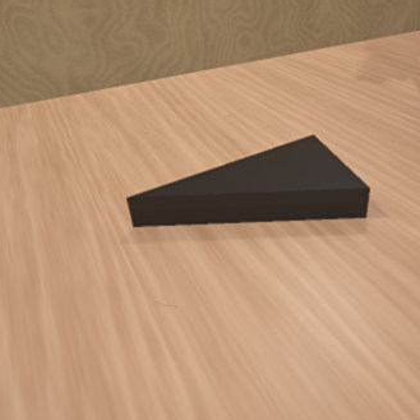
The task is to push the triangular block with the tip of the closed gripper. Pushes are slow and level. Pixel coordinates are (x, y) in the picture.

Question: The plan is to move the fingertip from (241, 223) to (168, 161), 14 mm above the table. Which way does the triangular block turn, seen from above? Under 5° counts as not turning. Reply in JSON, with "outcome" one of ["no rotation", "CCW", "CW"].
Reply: {"outcome": "CW"}
